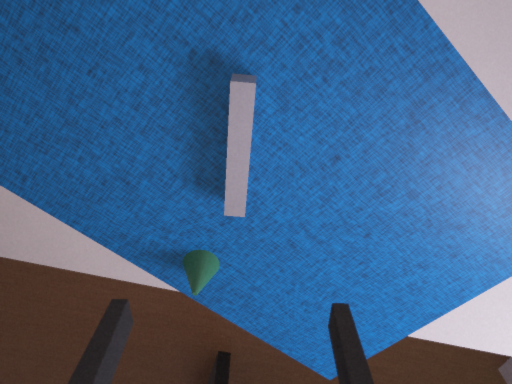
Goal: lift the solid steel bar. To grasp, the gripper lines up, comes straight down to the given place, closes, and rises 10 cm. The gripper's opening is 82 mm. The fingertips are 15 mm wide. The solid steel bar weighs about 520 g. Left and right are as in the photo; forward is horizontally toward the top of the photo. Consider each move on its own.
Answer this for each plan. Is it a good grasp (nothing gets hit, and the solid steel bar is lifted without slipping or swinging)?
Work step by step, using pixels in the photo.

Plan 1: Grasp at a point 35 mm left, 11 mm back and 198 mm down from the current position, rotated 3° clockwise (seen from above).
Open fingertips: [164, 142] and [253, 148]
Their height above the table: 5 mm
Way in: clear.
The fingers overlap it by 22 mm from their tips.
Width at the pads: 19 mm
Once gripped, the pads press on it head-on.
Weight: about 520 g
Center of mass: [239, 150], 1 mm horizontally from the middle of where it's gripped
The pads can hold that.
Answer: Yes

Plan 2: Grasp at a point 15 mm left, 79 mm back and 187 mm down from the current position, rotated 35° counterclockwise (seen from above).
Open fingertips: [199, 233] and [266, 194]
Their height above the table: 16 mm
Way in: clear.
The fingers overlap it by 11 mm from their tips.
They only catch its edge, so the first finger pushes it aside.
Answer: No

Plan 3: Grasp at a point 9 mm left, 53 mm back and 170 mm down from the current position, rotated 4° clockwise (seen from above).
Open fingertips: [190, 198] and [280, 204]
Their height above the table: 33 mm
Way in: clear.
Between the pads: nothing. They close 6 mm short of it.
Answer: No

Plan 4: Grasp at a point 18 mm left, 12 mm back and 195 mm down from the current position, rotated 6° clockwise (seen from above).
Open fingertips: [182, 143] and [271, 154]
Their height above the table: 8 mm
Way in: clear.
The fingers overlap it by 19 mm from their tips.
Width at the pads: 19 mm
Once gripped, the pads press on it head-on.
Weight: about 520 g
Center of mass: [239, 150], 3 mm horizontally from the middle of where it's gripped
The pads can hold that.
Answer: Yes

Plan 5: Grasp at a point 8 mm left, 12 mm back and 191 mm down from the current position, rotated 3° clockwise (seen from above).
Open fingertips: [192, 147] and [283, 153]
Their height above the table: 12 mm
Way in: clear.
The fingers overlap it by 15 mm from their tips.
Width at the pads: 19 mm
Once gripped, the pads press on it head-on.
Weight: about 520 g
Center of mass: [239, 150], 1 mm horizontally from the middle of where it's gripped
The pads can hold that.
Answer: Yes
